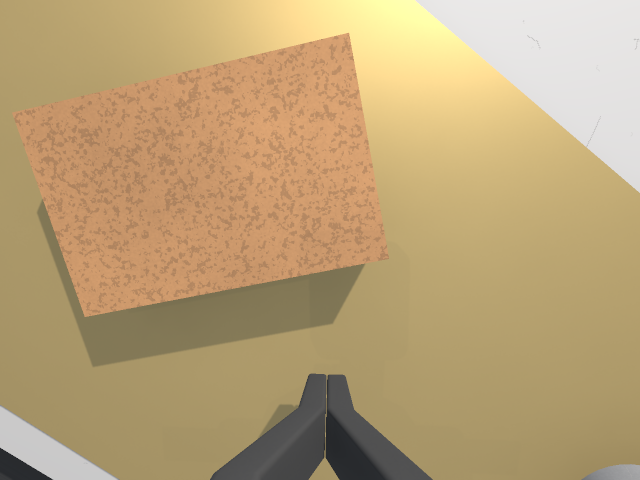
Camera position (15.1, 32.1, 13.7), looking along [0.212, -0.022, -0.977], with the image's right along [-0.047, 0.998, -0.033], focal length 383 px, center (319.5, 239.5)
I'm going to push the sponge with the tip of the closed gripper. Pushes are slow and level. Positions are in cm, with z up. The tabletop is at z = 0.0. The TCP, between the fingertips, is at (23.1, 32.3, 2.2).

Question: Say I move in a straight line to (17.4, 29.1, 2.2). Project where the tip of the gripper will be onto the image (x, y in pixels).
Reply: (233, 228)

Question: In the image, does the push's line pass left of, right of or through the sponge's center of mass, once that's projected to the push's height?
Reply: Through it

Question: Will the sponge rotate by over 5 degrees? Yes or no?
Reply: No

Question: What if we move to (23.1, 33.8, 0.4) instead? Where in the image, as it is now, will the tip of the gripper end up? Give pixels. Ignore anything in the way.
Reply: (364, 372)

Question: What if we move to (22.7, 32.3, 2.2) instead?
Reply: (327, 388)

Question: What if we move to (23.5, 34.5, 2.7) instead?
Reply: (390, 423)

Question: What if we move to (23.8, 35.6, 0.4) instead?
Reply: (412, 390)

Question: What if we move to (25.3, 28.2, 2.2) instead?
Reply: (207, 446)
